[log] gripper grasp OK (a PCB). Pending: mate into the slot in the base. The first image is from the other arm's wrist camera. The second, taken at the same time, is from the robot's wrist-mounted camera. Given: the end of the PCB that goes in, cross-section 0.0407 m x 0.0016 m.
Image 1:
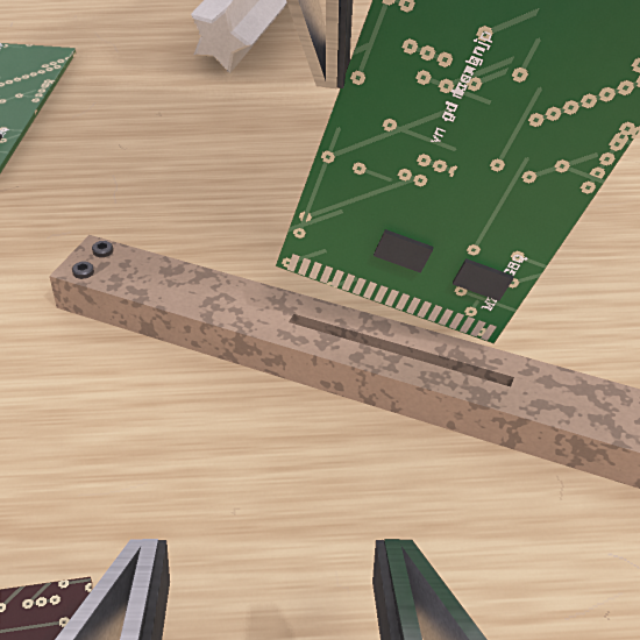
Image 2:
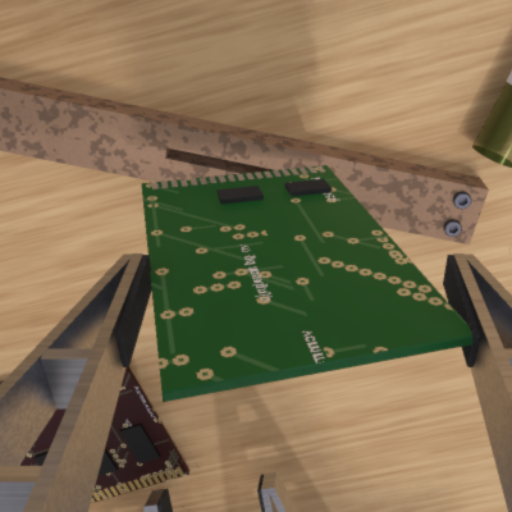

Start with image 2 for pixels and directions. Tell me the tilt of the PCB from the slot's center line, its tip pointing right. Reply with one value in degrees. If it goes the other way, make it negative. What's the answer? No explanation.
-15
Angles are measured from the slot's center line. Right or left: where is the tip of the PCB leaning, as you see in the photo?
left
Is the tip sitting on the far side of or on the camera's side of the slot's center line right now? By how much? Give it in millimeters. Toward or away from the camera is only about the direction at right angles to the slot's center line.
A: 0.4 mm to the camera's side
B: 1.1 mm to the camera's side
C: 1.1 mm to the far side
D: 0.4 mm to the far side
B
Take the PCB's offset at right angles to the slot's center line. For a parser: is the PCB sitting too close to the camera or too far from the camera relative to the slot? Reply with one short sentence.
It is too close to the camera.
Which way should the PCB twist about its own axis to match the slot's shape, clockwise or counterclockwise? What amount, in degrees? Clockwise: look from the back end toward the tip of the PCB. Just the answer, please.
clockwise, 12°
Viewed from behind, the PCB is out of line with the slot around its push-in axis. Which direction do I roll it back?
Clockwise
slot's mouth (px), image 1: [397, 348]
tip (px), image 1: [385, 303]
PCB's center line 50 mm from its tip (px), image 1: [522, 38]
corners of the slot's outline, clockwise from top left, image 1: [293, 313], [514, 377], [510, 387], [288, 322]
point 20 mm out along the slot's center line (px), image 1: [410, 259]
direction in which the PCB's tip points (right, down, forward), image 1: [-0.26, 0.60, 0.76]
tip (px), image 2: [237, 177]
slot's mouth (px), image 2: [255, 171]
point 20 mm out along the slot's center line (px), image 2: [248, 206]
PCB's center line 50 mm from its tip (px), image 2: [298, 302]
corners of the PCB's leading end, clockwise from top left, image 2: [142, 183], [325, 164], [325, 171], [142, 190]
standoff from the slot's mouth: 8.5 mm
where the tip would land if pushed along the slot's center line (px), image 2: [241, 163]
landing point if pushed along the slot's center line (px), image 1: [381, 339]
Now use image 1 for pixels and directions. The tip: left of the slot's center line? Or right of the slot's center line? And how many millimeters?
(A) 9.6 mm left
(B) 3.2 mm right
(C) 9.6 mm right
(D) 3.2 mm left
D
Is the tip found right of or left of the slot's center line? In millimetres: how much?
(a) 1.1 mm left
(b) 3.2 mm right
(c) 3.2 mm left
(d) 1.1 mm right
c
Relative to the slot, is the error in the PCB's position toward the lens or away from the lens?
Away from the lens
